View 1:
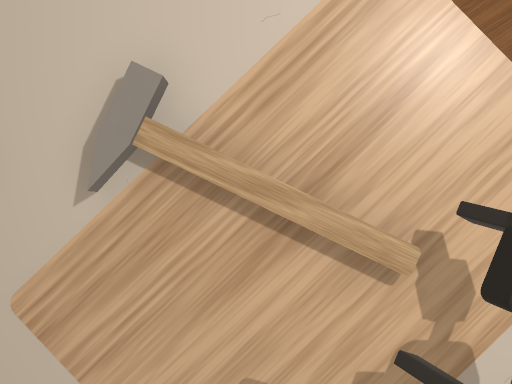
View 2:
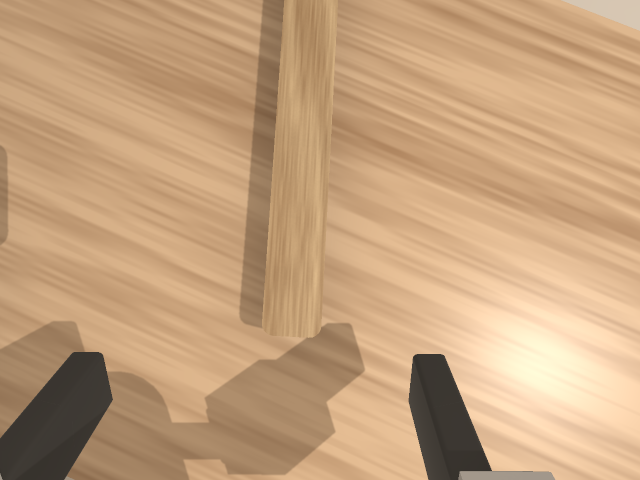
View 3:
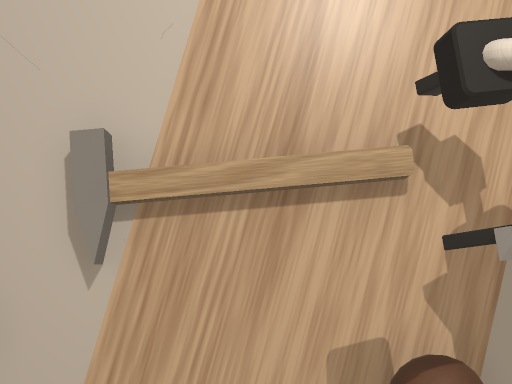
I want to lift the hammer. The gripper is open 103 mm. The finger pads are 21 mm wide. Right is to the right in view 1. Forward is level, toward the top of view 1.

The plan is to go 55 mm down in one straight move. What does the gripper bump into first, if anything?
The table
